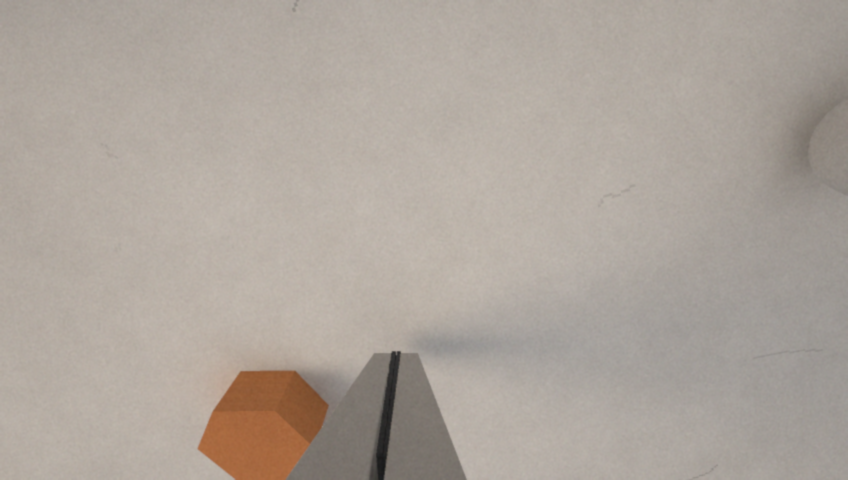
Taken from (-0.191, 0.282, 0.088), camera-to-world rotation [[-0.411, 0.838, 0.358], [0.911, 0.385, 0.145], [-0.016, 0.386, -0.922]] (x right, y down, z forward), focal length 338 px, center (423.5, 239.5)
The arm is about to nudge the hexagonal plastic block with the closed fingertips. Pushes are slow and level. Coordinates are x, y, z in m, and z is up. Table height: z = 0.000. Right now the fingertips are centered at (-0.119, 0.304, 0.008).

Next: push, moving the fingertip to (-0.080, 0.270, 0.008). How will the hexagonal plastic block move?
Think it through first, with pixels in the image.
The push goes from (397, 363) to (257, 414).
In the image, it goes mostly left.
The center of mass is at (267, 425).
The push's line passes above the center of mass.
Pushing left, above the center of mass, turns it counterclockwise.
Answer: It slides, and turns counterclockwise by about 30° (seen from above).

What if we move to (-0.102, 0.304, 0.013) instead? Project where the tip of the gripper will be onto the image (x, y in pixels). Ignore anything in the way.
(374, 416)

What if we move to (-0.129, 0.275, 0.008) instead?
(314, 305)
